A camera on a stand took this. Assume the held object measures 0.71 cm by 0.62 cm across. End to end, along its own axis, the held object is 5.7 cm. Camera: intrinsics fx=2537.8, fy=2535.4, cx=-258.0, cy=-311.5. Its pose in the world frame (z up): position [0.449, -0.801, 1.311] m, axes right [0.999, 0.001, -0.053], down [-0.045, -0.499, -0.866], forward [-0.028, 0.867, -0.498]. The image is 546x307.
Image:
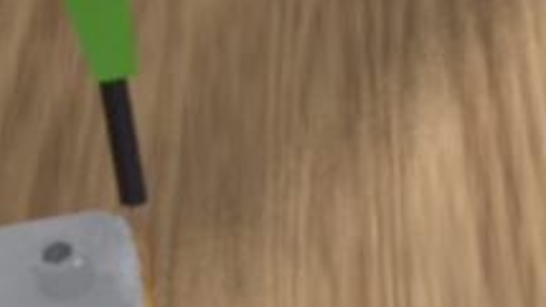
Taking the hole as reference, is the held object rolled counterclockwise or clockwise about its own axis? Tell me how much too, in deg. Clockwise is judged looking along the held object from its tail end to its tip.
Can't tell exactly from this view: somewhere between 12° clockwise and 16° counterclockwise. A closer look or another angle would help.

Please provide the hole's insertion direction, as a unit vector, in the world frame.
[0.26, -0.02, -0.97]

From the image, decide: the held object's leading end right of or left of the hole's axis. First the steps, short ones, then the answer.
Tip at (133, 201), hole at (57, 252)
Gap along the axis ≈ 6.4 mm
Pushed straight in, it lands at (140, 222)
Its miss has a component of 88.4 px right
Scale that way ≈ 4.34 px/mm
Offset = 88.4 / 4.34 = 20.4 mm
Final answer: right

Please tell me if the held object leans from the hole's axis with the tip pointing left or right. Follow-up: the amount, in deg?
left, 8°

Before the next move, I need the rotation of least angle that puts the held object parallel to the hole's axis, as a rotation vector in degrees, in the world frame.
[16, -6, 4]

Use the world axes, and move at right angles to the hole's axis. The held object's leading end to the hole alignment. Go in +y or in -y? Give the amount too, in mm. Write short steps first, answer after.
Move right ≈ -20.4 mm, along [0.96, 0.10, 0.25]
Move away from the camera ≈ -1.2 mm, along [-0.09, 0.99, -0.05]
y: -20.4 × 0.1 + -1.2 × 0.99 = -3.2 mm
Final answer: -y, 3.2 mm

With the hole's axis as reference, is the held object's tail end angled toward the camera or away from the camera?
away

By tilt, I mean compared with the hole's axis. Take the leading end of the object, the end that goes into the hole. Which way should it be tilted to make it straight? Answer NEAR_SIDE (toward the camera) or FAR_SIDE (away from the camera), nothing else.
FAR_SIDE

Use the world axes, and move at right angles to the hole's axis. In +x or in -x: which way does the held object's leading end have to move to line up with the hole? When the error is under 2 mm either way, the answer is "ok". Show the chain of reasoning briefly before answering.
Move right ≈ -20.4 mm, along [0.96, 0.10, 0.25]
Move away from the camera ≈ -1.2 mm, along [-0.09, 0.99, -0.05]
x: -20.4 × 0.96 + -1.2 × -0.09 = -19.5 mm
Final answer: -x
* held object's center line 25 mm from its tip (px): (116, 101)
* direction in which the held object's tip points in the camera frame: [0.19, 0.96, 0.21]
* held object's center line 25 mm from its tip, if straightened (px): (107, 119)
